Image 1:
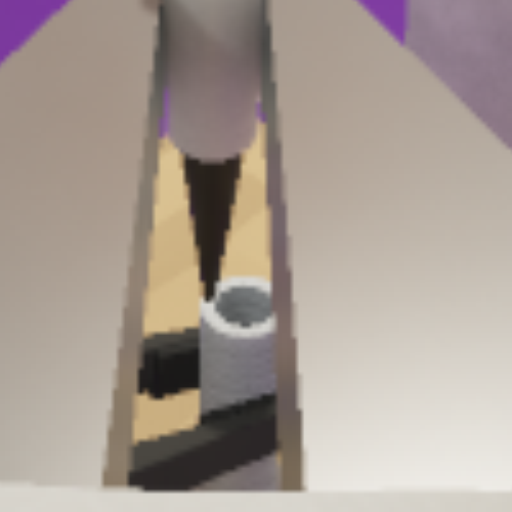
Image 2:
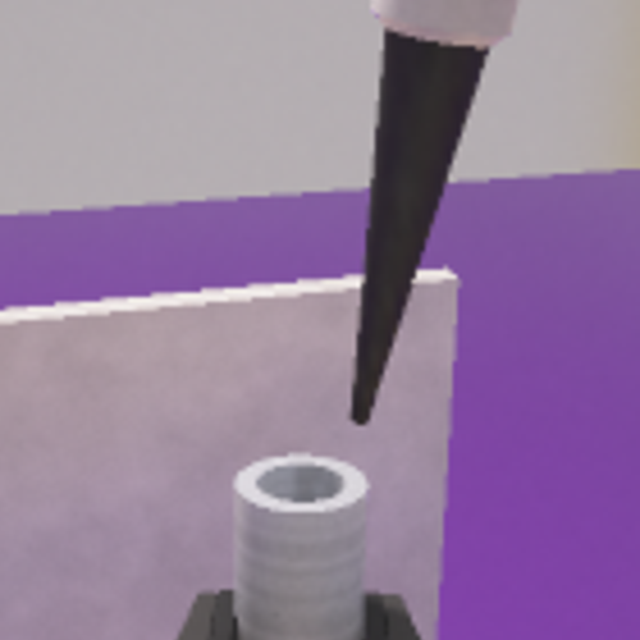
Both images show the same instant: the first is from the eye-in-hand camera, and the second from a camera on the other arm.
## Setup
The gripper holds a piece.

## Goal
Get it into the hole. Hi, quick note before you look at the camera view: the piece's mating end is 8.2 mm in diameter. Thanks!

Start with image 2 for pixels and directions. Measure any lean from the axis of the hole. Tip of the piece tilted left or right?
Left
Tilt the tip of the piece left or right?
Right
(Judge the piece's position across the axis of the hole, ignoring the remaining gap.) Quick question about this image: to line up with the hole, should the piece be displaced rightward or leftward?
It should be displaced leftward.
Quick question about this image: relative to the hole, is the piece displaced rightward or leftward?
It's displaced rightward.
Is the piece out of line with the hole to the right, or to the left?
right
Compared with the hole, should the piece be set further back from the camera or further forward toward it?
Further back
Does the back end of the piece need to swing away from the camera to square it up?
Yes
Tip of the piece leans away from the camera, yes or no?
Yes
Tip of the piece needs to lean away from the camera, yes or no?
No
